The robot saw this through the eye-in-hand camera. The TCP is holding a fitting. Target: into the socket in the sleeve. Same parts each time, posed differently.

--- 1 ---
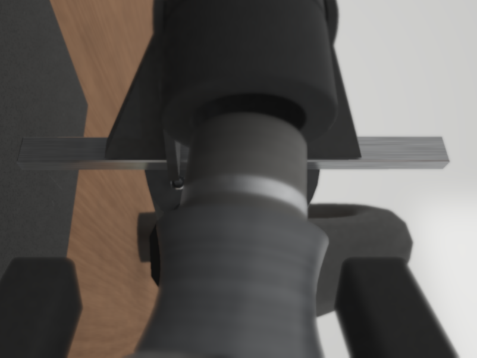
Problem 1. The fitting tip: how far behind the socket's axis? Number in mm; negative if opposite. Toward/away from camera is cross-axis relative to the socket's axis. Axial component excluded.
0.2
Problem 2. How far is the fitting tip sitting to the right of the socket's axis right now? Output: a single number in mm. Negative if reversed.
0.0
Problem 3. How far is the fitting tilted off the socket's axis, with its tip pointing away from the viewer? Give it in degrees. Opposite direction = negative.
6
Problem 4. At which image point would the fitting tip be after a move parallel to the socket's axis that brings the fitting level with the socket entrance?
(247, 123)

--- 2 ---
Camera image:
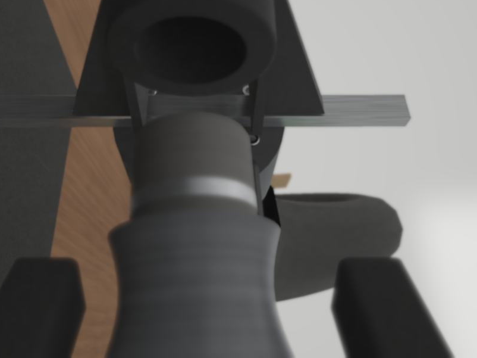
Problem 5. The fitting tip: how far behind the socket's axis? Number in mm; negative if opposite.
2.3
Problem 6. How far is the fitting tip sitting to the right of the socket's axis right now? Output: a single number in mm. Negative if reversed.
0.4
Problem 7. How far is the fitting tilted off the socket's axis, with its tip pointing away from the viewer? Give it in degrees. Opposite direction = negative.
3
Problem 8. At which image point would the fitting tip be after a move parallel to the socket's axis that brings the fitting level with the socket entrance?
(192, 61)

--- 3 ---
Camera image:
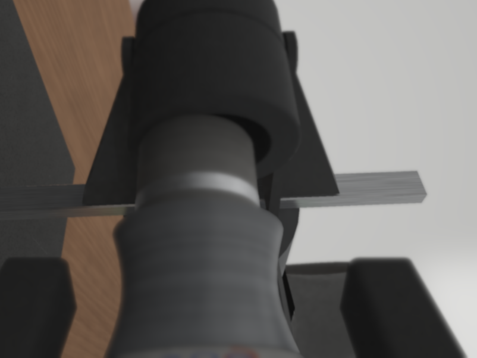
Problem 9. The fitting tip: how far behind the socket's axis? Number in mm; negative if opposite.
-1.0
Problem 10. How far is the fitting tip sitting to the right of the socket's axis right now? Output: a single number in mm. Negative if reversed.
-3.5
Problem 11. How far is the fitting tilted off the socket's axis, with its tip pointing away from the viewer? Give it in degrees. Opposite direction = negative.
1
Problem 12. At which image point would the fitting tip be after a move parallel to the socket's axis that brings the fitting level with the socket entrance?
(196, 146)

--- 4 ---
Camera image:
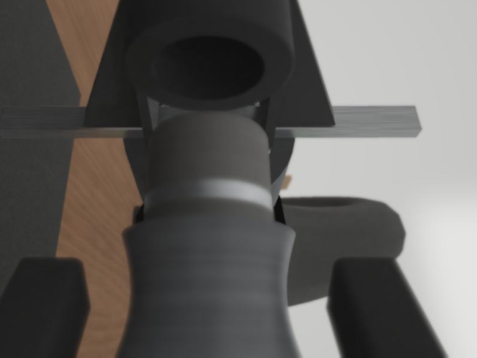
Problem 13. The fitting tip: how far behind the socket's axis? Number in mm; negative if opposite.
0.0
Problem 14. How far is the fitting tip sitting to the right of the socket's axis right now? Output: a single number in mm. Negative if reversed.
0.0
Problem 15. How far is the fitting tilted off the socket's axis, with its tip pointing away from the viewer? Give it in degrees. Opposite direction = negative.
0
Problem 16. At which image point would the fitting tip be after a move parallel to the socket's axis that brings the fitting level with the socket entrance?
(208, 71)

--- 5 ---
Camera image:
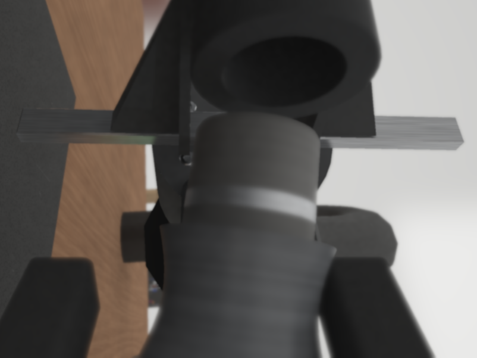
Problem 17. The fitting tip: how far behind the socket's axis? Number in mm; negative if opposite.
2.0
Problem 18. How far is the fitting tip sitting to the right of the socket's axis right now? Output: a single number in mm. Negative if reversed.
-5.2
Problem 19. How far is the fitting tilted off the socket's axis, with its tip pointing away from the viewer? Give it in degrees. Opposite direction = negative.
-7
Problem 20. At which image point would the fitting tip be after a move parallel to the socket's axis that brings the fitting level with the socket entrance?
(254, 84)

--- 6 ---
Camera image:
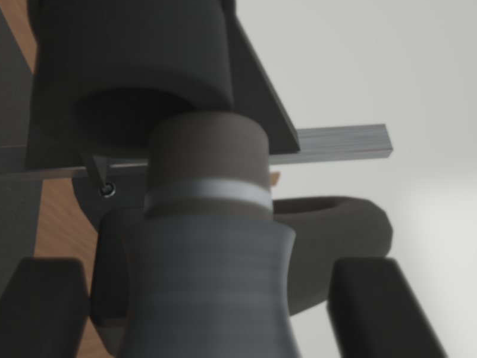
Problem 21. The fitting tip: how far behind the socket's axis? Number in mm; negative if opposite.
5.8
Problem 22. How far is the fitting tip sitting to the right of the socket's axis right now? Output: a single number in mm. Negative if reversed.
12.5
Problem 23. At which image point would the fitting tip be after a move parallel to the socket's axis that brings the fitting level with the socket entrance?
(208, 134)
